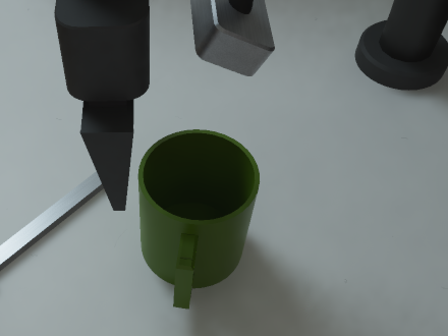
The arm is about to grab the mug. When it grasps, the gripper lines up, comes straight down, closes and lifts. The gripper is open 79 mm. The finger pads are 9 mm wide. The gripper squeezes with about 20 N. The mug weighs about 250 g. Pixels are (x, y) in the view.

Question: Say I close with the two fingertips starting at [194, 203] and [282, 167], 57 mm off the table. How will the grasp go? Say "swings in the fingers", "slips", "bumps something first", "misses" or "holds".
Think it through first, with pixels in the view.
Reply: Way in: clear.
The fingers overlap it by 37 mm from their tips.
Width at the pads: 3 mm
Once gripped, the pads press on it head-on.
Weight: about 250 g
Center of mass: [193, 223], 45 mm horizontally from the middle of where it's gripped
The pads can hold that.
Answer: holds
